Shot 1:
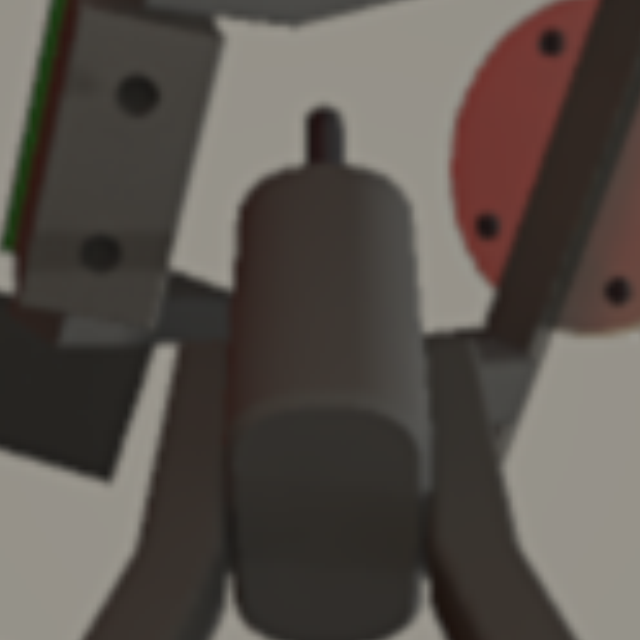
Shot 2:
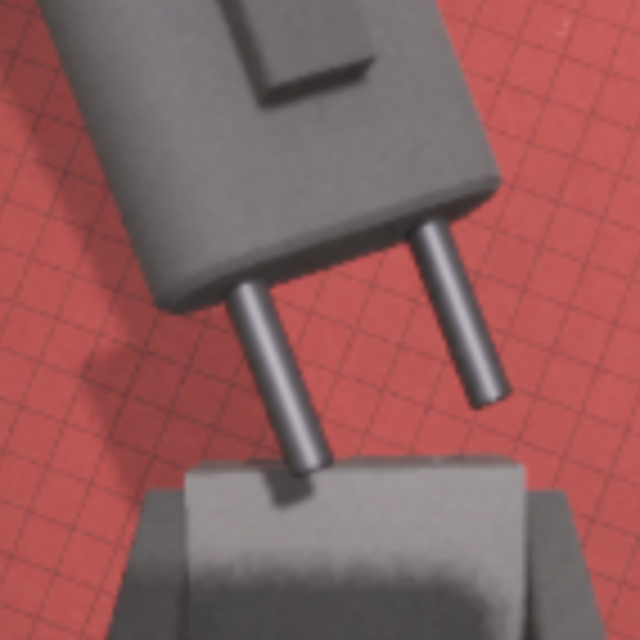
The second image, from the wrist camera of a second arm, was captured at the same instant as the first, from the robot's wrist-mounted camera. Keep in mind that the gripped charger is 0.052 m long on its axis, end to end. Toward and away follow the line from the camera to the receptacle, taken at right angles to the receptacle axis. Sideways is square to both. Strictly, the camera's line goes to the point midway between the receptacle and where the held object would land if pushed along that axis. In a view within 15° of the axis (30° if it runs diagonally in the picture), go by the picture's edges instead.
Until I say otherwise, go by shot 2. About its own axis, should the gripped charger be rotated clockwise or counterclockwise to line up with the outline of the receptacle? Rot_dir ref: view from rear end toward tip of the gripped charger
clockwise
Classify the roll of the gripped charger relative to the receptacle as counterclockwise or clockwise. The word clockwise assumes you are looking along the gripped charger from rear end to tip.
counterclockwise
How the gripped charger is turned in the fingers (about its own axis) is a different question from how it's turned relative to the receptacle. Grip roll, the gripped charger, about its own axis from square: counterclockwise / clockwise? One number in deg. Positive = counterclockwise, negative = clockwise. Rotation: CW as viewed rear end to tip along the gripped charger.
0.0
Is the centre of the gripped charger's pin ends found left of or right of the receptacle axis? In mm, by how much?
right, 5.3 mm
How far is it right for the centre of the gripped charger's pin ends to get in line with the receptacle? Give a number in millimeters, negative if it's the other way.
-5.3
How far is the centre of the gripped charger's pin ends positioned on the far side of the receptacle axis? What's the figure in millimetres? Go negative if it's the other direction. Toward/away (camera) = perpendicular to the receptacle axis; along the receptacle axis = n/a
-22.2
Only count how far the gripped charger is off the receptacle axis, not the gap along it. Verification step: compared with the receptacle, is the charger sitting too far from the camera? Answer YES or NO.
NO
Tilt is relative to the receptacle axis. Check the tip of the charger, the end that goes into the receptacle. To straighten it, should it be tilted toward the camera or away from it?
Away from it
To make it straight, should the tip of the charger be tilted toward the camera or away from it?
The tip should be tilted 4.6° away from the camera.
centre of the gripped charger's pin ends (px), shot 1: (324, 190)
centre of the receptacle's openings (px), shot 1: (118, 176)
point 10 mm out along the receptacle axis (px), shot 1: (125, 205)
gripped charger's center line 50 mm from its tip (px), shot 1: (327, 519)
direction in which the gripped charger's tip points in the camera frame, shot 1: [0.00, -0.68, 0.73]
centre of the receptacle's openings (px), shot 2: (353, 461)
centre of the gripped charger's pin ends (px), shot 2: (405, 437)
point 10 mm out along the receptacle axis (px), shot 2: (351, 369)
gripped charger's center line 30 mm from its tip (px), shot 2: (289, 134)
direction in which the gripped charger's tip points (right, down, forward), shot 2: [0.36, 0.93, 0.03]
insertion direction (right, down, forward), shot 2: [0.02, 0.99, 0.12]
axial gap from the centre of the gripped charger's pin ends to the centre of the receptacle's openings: 3.8 mm
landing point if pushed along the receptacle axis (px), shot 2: (406, 478)
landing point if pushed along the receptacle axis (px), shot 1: (318, 179)
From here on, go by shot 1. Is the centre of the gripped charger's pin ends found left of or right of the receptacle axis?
right
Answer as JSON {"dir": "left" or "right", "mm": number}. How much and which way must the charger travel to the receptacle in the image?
{"dir": "left", "mm": 20.7}
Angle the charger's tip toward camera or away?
away
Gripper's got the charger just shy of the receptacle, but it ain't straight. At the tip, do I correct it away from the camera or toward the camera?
Away
